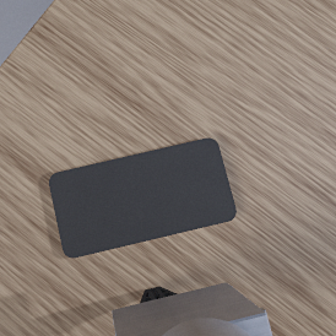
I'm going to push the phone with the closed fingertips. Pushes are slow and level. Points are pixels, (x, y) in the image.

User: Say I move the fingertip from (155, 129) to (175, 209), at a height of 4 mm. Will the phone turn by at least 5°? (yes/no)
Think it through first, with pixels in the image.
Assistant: In the image, it goes mostly down.
The center of mass is at (141, 196).
The push's line passes right of the center of mass.
Pushing down, right of the center of mass, turns it clockwise.
Answer: yes
